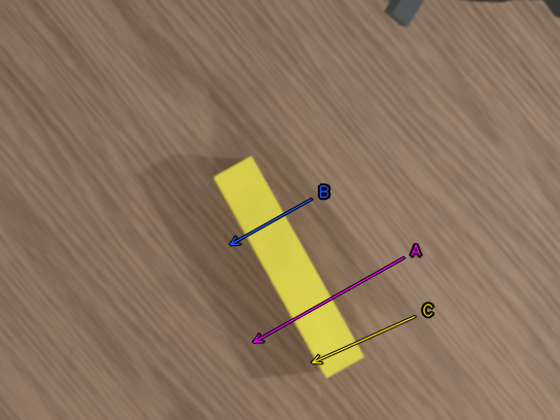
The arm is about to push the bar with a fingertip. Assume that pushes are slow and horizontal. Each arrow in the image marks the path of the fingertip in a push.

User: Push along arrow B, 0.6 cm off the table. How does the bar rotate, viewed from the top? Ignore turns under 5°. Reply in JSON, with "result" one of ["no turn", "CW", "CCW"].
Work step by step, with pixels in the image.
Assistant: The push goes from (311, 199) to (230, 244).
In the image, it goes mostly left.
The center of mass is at (287, 265).
The push's line passes above the center of mass.
Pushing left, above the center of mass, turns it counterclockwise.
Answer: {"result": "CCW"}
